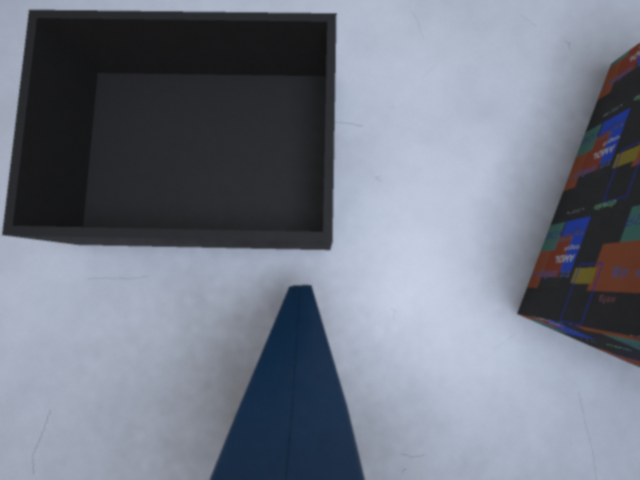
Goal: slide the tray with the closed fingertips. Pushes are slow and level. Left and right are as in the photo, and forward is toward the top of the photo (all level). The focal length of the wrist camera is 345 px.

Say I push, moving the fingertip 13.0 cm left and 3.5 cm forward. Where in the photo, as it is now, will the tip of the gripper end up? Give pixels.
(11, 212)

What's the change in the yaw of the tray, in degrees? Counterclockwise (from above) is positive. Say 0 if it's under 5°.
-8

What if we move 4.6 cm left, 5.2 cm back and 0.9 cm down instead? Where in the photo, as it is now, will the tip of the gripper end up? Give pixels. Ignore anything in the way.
(198, 408)

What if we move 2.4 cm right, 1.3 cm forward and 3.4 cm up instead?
(365, 256)

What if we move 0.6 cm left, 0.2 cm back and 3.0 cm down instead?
(293, 291)

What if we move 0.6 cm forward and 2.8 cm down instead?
(304, 277)

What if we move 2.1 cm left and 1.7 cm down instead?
(259, 289)
